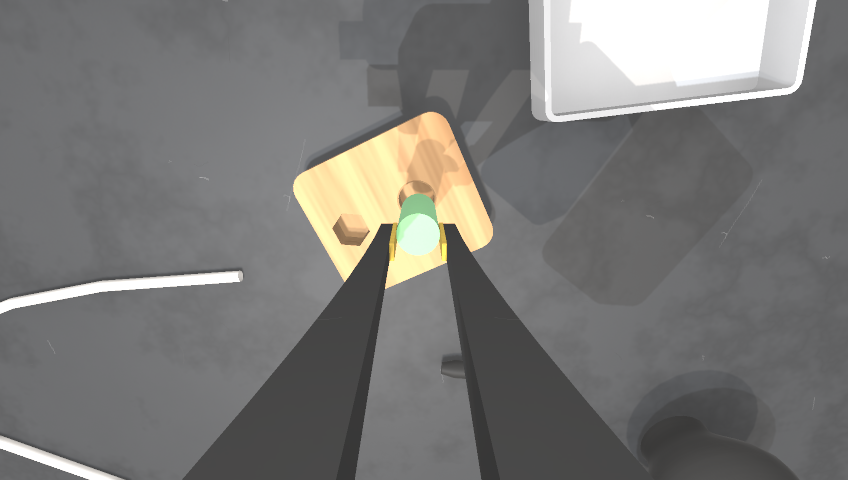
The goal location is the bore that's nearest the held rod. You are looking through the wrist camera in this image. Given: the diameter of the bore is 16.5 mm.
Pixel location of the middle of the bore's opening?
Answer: (416, 199)
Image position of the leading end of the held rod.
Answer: (418, 210)
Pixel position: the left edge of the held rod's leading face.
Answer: (401, 210)
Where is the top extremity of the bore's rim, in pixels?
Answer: (416, 181)
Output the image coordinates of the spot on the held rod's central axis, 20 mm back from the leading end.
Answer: (418, 222)
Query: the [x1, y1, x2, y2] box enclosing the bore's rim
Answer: [398, 181, 434, 217]
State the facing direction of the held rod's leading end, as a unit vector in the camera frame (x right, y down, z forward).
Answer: [0.01, -0.28, 0.96]
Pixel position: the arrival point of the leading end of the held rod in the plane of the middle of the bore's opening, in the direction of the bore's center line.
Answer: (418, 204)
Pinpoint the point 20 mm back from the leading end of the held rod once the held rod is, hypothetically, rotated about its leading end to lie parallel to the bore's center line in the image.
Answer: (418, 223)
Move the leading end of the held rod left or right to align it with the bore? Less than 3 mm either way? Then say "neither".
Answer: neither
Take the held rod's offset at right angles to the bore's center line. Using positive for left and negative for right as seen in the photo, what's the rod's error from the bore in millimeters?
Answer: -0.8 mm
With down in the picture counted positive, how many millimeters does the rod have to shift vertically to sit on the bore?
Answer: -2.0 mm
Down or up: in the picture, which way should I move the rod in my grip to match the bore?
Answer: up
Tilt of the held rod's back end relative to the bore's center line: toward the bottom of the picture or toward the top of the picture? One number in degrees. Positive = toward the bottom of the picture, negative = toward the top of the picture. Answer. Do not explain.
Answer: -2
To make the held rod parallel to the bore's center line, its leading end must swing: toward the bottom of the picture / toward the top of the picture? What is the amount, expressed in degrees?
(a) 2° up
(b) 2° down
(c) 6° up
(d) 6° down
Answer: a
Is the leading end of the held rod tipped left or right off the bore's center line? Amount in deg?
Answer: 0°
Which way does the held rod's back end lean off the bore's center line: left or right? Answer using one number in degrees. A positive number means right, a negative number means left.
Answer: 0
